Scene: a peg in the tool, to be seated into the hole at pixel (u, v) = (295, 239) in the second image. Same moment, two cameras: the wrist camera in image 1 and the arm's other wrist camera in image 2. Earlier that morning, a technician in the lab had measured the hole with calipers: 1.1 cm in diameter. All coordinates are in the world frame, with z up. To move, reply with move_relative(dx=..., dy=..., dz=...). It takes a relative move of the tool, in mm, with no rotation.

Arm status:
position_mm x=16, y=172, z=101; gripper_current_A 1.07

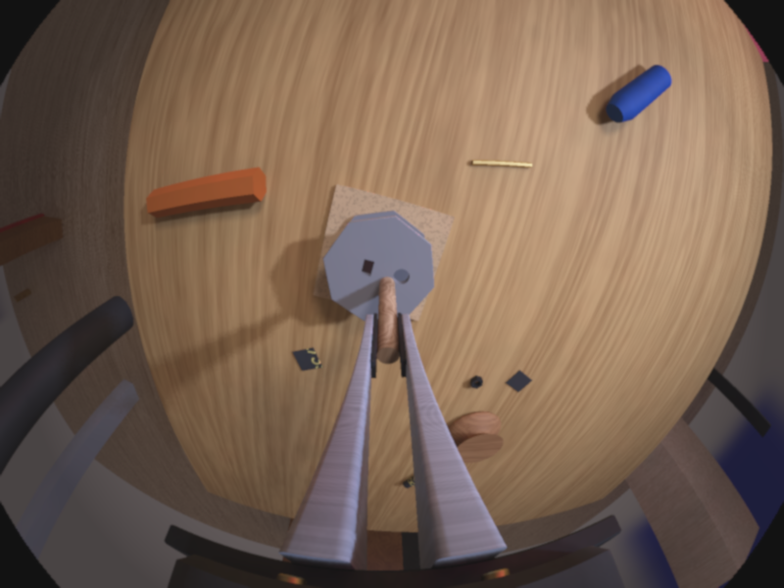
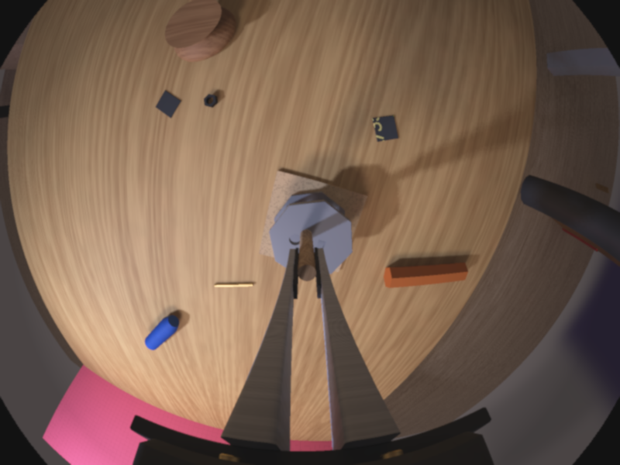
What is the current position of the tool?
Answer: x=16, y=172, z=101
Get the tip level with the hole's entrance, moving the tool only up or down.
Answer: move_relative(dx=0, dy=0, dz=-1)
